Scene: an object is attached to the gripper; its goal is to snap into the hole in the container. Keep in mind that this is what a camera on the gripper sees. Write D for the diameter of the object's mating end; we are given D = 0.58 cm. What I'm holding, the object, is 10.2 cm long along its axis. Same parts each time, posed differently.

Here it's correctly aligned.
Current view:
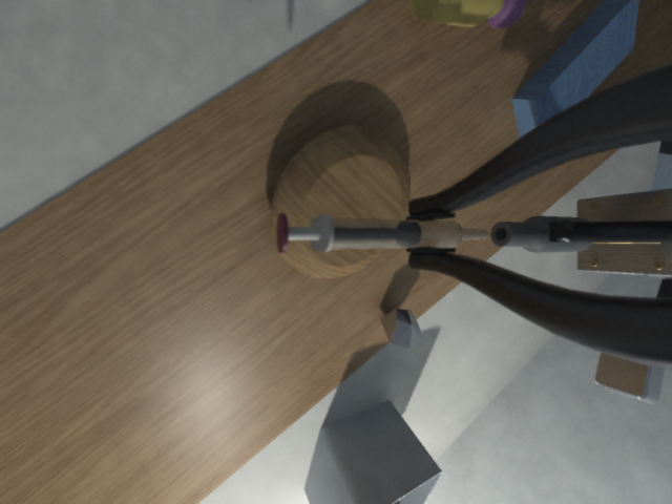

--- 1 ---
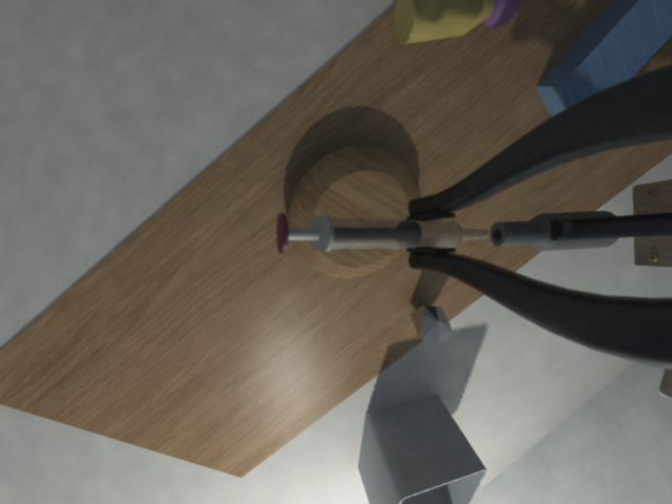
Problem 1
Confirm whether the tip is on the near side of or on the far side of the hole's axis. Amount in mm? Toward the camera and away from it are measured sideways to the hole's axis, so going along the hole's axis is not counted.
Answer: 5.9 mm to the near side
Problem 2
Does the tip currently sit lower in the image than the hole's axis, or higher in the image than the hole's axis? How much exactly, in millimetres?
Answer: 0.6 mm higher
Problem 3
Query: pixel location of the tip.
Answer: (485, 234)
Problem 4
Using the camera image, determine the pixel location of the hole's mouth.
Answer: (497, 234)
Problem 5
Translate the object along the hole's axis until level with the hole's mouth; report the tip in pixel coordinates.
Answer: (504, 233)
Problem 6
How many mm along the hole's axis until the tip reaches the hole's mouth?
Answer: 10.7 mm

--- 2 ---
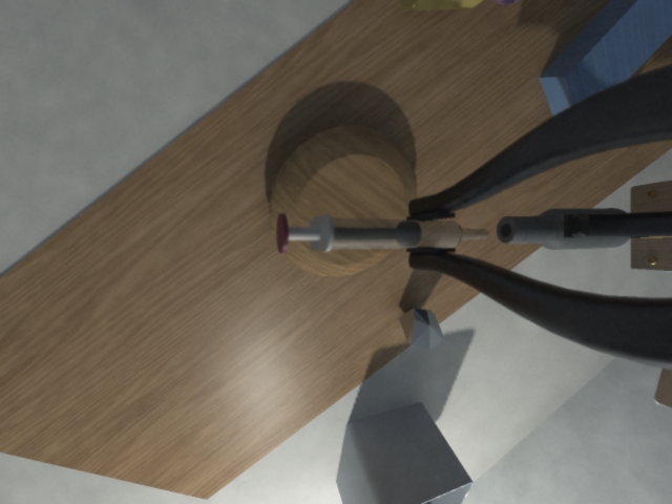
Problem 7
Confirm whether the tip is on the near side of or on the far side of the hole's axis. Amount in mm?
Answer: 9.3 mm to the far side
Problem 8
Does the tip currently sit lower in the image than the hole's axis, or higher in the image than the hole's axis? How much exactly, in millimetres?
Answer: 1.7 mm lower
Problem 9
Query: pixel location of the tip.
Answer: (485, 234)
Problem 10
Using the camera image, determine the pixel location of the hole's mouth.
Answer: (505, 230)
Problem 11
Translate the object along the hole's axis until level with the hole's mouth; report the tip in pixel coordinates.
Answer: (491, 234)
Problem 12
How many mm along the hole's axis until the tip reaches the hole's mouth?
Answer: 3.8 mm

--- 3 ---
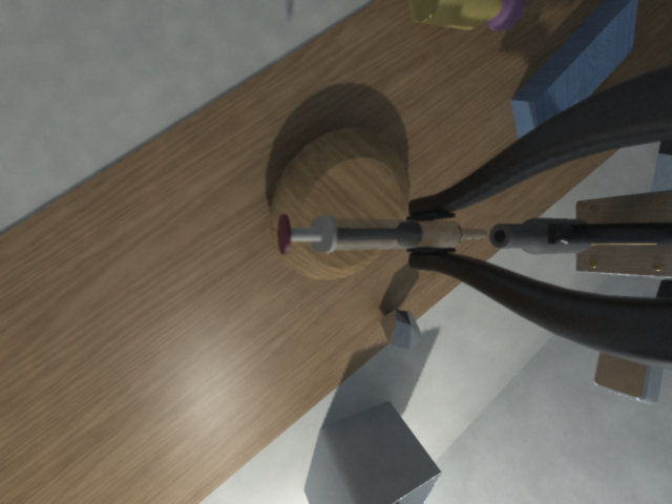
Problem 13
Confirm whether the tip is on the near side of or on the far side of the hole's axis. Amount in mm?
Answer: 0.7 mm to the far side
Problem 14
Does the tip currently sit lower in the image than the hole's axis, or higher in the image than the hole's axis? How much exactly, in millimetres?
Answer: 1.2 mm higher
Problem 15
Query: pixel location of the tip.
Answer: (483, 233)
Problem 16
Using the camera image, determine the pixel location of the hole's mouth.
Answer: (499, 236)
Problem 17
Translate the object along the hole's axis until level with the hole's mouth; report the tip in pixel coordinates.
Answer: (498, 233)
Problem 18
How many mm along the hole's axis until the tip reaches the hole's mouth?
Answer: 10.4 mm

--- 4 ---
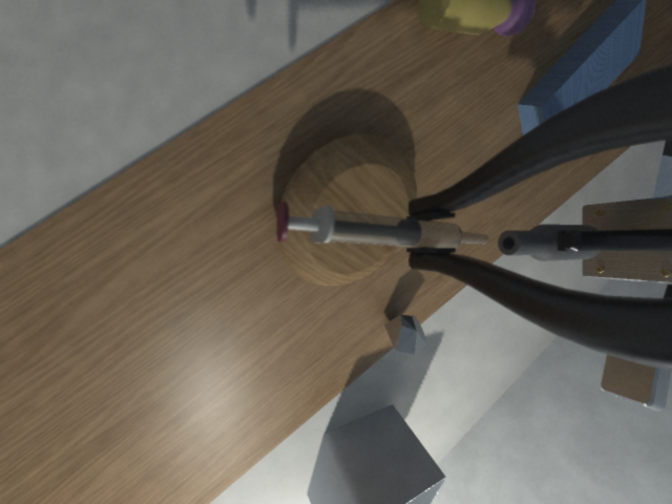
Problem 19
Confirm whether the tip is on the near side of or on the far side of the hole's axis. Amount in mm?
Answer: 2.2 mm to the far side
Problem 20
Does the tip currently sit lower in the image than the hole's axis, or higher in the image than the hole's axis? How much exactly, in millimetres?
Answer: 2.0 mm higher
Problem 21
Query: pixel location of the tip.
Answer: (484, 239)
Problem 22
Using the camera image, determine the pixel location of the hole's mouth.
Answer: (508, 243)
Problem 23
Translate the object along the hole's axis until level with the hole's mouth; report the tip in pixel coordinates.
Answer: (504, 239)
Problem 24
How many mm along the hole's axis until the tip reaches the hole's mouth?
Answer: 13.6 mm

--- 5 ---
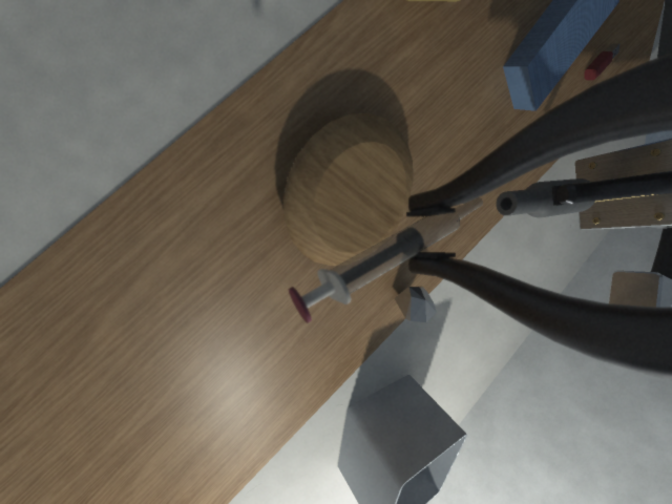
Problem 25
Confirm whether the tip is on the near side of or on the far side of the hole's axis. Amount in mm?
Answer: 2.5 mm to the near side
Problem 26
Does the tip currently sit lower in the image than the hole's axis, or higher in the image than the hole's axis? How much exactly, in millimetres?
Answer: 2.6 mm higher
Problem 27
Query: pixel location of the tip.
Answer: (478, 201)
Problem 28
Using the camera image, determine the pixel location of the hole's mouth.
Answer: (506, 203)
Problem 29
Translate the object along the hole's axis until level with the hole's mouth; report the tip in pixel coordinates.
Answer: (510, 198)
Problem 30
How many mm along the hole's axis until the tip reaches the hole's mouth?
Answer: 22.0 mm

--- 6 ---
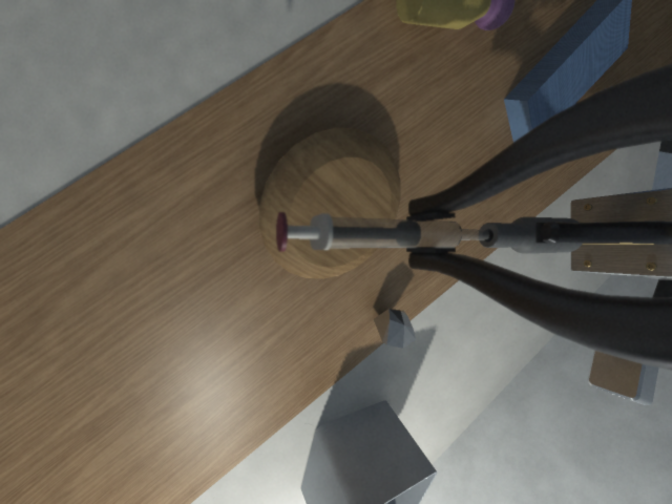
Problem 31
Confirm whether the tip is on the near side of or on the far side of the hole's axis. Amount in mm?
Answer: 3.4 mm to the near side
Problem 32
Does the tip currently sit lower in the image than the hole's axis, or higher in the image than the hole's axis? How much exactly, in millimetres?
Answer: 0.2 mm higher
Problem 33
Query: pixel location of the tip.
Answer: (485, 234)
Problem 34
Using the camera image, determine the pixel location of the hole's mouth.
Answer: (487, 235)
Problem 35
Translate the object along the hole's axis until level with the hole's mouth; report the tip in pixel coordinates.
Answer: (493, 234)
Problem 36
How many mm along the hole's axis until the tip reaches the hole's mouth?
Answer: 5.1 mm

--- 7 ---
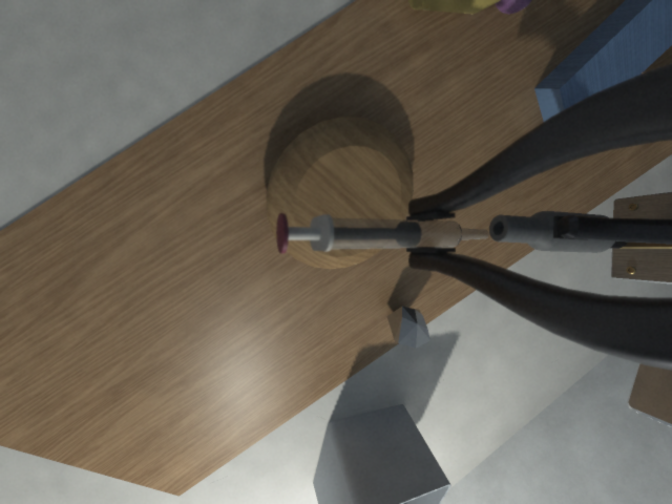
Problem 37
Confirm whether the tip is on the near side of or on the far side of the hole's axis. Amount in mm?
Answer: 5.2 mm to the far side
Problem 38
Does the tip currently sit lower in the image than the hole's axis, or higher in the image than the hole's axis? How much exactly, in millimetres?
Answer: 3.2 mm lower
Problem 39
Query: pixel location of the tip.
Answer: (485, 234)
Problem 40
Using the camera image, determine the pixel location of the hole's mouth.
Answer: (498, 228)
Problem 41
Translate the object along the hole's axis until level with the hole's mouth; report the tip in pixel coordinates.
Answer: (489, 234)
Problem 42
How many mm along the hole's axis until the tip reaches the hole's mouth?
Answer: 2.8 mm
